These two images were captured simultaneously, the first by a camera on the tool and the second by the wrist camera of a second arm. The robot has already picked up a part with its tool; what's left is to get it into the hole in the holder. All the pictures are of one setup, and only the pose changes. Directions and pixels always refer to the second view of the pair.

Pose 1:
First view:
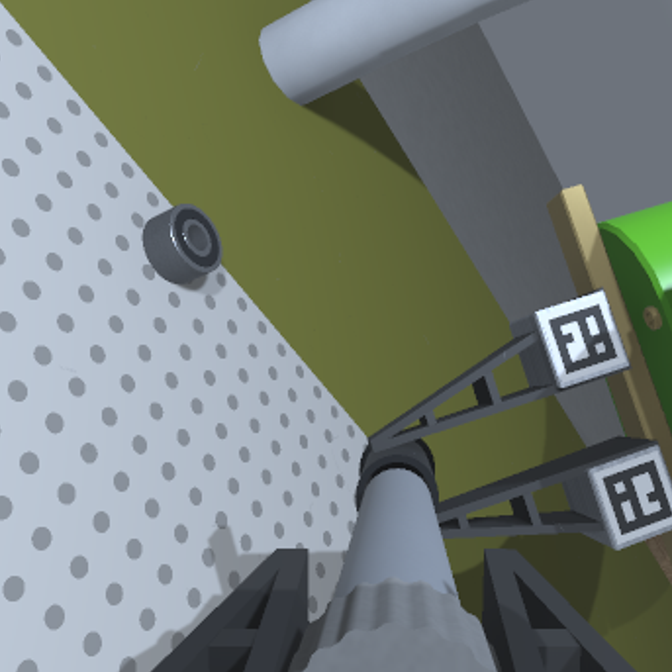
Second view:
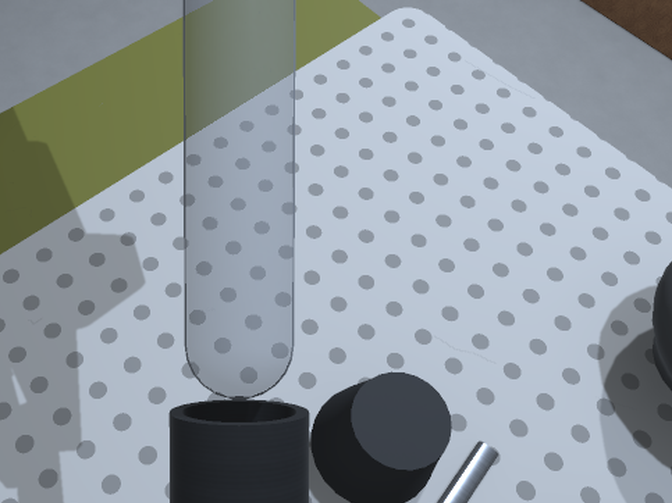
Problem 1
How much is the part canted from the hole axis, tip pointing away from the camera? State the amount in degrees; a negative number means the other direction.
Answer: 0

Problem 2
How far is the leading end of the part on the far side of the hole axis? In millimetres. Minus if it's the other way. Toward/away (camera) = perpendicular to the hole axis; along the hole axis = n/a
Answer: 0.0
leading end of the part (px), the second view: [239, 397]
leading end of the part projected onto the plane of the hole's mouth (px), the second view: [239, 410]
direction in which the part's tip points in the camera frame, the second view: [0.00, 1.00, 0.04]

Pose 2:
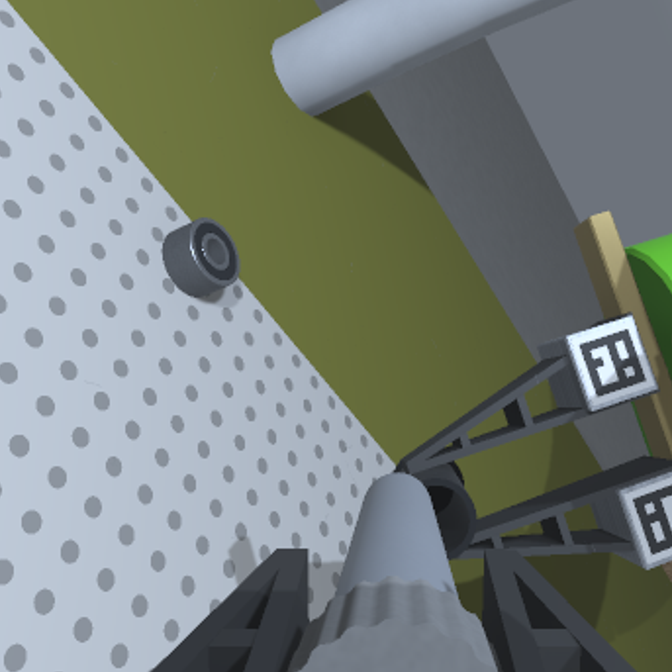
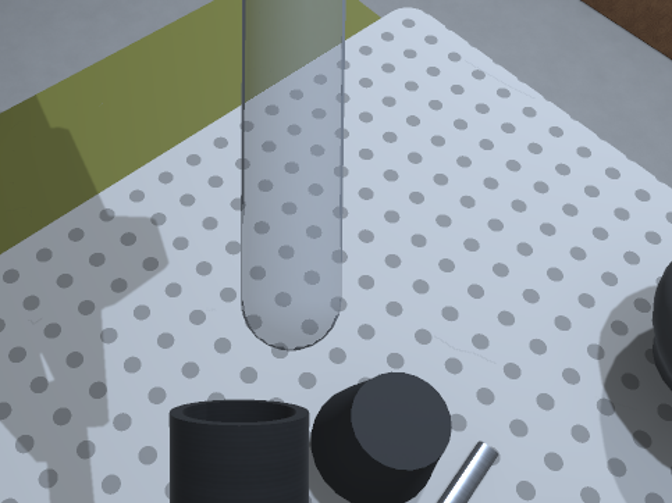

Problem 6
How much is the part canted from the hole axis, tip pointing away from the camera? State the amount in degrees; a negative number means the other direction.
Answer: 0

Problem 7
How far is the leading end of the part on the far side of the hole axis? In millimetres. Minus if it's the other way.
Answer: 6.3
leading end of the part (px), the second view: [289, 349]
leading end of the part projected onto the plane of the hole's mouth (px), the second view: [289, 401]
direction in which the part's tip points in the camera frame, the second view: [-0.01, 1.00, 0.04]

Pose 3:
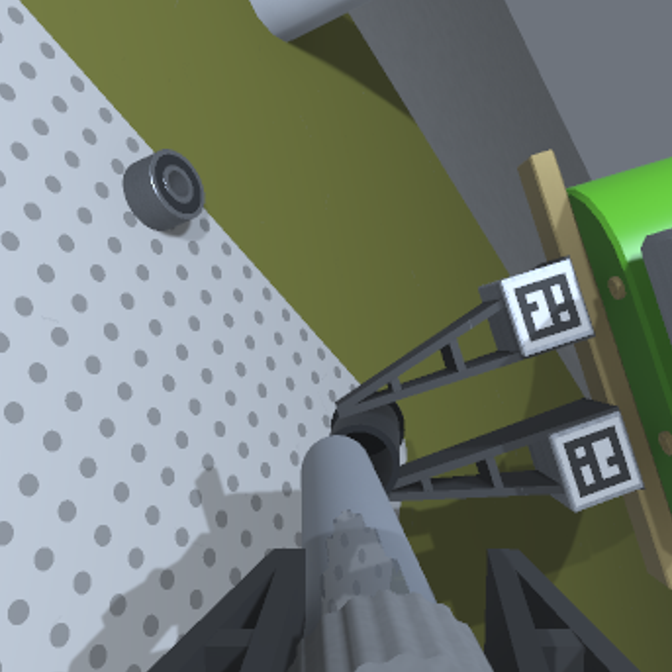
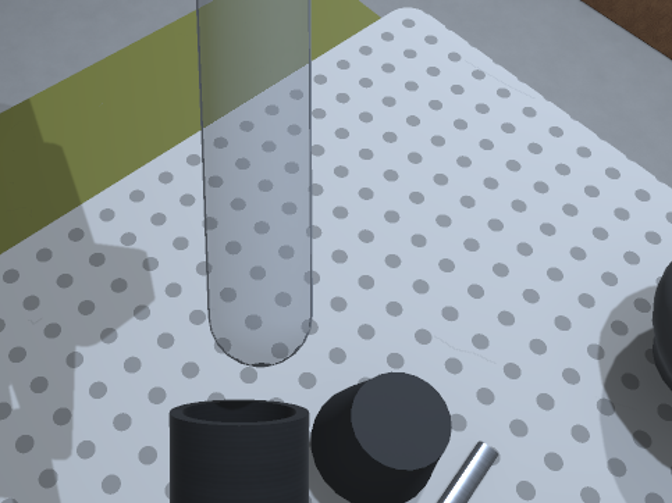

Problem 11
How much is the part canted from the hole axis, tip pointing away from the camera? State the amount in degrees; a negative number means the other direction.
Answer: 7

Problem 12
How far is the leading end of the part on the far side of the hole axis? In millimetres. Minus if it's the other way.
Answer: 3.8
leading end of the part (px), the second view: [261, 365]
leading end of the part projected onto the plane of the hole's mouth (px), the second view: [261, 405]
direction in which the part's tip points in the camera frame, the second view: [0.03, 0.99, 0.16]

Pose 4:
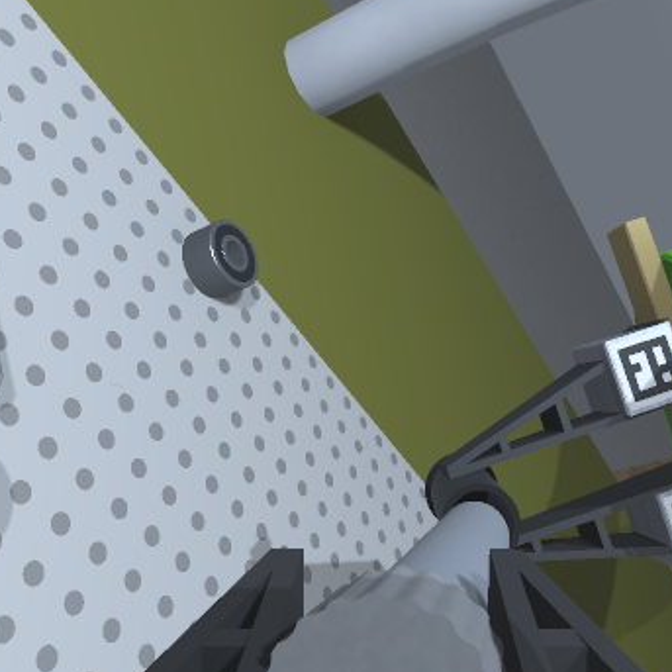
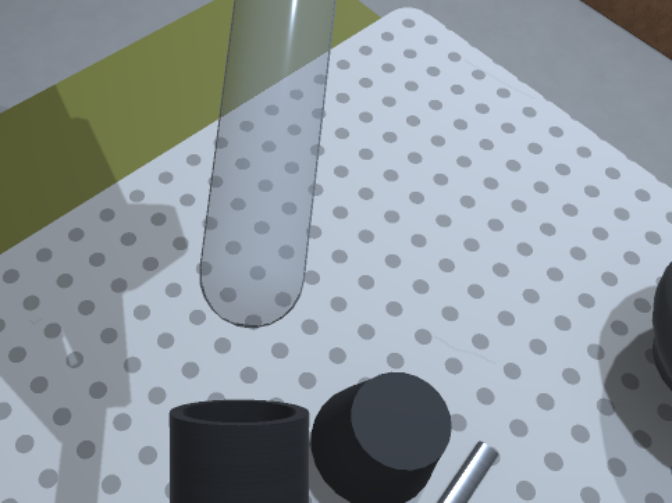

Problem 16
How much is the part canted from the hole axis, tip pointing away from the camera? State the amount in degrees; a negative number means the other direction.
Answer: -7

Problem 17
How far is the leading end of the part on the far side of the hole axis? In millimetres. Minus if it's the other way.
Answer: 1.7
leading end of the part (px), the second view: [245, 326]
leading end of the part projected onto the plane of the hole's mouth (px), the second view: [245, 408]
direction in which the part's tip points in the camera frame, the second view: [-0.12, 0.99, -0.09]
